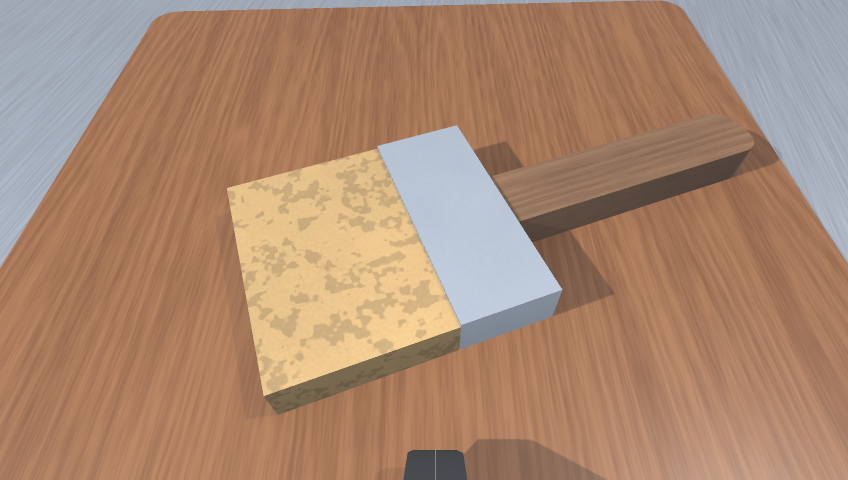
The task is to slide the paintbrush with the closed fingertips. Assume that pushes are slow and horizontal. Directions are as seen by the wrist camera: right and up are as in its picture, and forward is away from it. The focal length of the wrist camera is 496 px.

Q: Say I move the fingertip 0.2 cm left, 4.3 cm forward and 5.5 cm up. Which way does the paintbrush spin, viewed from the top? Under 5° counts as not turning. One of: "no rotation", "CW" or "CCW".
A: CW
